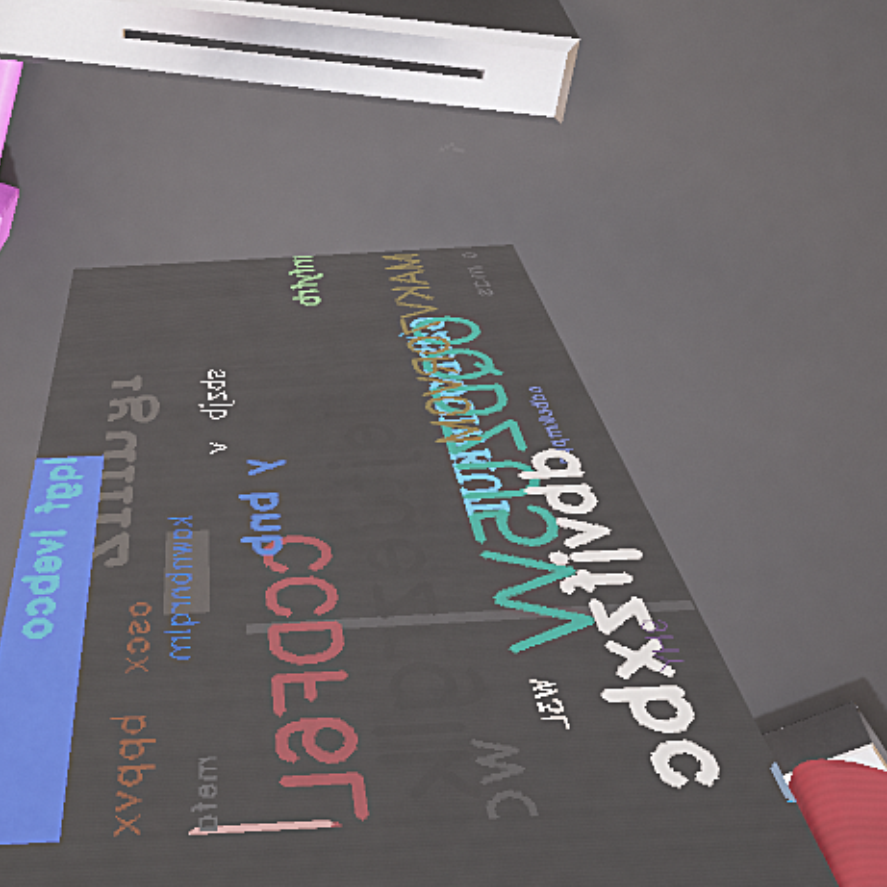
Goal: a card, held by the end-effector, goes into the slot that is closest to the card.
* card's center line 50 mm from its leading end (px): (333, 531)

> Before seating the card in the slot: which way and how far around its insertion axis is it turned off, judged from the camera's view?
counterclockwise 7.9°

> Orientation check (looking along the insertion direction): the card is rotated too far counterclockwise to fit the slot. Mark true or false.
True
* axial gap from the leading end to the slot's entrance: 42.8 mm

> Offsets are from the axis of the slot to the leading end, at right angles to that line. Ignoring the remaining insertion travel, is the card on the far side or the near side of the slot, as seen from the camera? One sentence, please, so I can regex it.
It is on the far side.

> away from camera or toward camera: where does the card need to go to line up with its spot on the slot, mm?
toward camera, 12.5 mm

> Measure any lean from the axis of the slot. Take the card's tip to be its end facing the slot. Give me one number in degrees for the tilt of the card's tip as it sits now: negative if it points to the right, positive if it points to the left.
+7.1°
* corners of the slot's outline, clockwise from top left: (130, 30), (477, 70), (475, 78), (129, 39)
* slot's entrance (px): (301, 54)
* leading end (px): (293, 259)
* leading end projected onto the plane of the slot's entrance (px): (307, 133)

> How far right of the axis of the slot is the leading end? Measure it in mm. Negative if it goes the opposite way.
2.6

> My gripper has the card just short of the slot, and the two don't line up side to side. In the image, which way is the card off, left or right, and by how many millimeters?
Right, 2.6 mm
